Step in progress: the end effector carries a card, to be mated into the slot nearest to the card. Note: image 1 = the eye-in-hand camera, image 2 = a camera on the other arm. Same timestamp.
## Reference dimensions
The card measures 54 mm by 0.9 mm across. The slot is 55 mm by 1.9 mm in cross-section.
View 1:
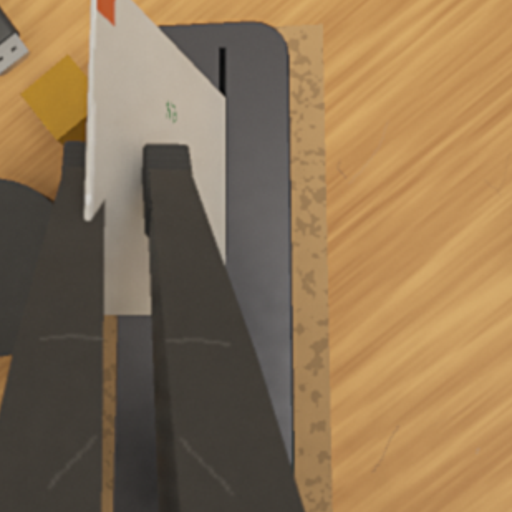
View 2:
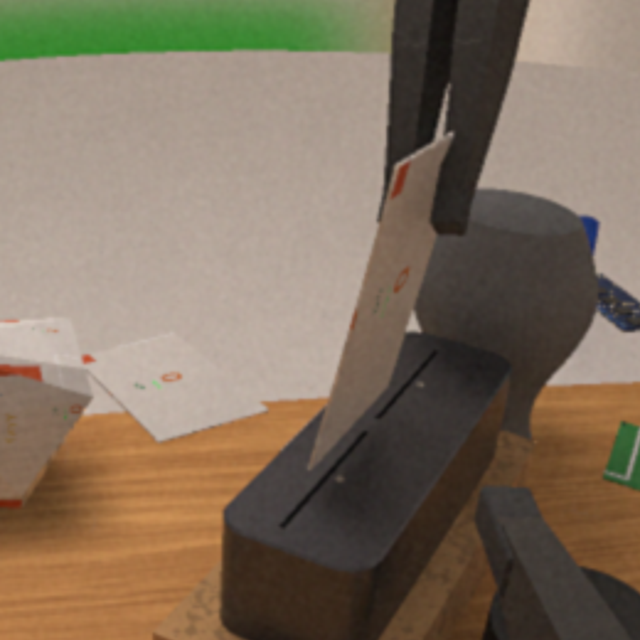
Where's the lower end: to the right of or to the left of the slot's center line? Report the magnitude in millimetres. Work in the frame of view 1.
0 mm

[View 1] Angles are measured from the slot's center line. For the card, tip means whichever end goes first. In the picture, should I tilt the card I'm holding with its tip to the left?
Yes

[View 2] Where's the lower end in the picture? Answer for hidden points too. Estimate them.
(350, 425)

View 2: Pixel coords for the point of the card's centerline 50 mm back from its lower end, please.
(398, 270)

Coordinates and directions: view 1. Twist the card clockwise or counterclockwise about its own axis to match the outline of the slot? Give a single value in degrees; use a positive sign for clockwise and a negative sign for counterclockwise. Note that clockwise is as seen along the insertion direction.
0

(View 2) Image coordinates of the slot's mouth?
(327, 475)

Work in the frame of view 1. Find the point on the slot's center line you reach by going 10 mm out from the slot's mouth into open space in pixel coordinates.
(220, 140)

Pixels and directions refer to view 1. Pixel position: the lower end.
(223, 205)

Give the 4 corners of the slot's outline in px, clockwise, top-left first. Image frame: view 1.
(219, 49), (226, 49), (226, 253), (218, 253)

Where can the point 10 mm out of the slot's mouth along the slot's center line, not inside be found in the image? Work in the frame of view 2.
(330, 445)

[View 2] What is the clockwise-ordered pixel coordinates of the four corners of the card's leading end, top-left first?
(383, 388), (385, 389), (312, 468), (309, 467)

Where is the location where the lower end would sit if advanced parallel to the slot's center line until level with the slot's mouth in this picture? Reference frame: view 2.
(347, 448)

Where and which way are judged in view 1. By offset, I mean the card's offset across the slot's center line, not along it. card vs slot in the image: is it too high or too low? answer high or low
low

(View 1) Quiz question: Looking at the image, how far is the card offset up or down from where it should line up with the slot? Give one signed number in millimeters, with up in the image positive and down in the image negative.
-16 mm

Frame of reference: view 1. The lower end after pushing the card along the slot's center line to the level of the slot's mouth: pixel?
(225, 209)

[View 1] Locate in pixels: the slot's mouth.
(222, 149)

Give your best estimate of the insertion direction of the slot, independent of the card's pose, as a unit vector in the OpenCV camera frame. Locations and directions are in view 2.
[0.00, 0.80, 0.60]

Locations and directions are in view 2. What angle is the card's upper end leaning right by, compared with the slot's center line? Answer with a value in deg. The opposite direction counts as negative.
10

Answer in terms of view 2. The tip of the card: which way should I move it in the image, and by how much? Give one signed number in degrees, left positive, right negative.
-10°

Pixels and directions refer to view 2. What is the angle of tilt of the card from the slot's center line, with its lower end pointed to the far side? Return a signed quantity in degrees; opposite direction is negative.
3

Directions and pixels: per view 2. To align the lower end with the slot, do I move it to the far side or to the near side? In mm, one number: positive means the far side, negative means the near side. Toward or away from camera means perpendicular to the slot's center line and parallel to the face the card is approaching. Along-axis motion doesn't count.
-15

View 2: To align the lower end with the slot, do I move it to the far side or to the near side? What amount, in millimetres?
Near side, 15 mm
